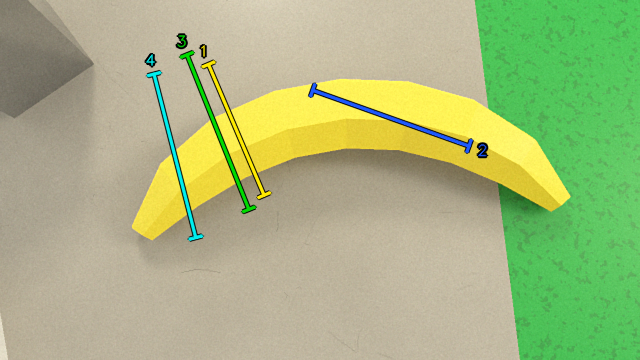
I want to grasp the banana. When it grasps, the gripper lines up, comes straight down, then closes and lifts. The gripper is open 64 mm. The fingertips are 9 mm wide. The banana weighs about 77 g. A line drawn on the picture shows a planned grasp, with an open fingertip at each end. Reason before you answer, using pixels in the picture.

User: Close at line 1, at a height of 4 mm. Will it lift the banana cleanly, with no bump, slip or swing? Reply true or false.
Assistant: Open fingertips: (208, 64) and (264, 195)
Way in: clear.
The fingers overlap it by 21 mm from their tips.
Width at the pads: 29 mm
Once gripped, the pads press on it about 5° from head-on.
Weight: about 77 g
Center of mass: (345, 137), 42 mm horizontally from the middle of where it's gripped
The pads can hold that.
Answer: true
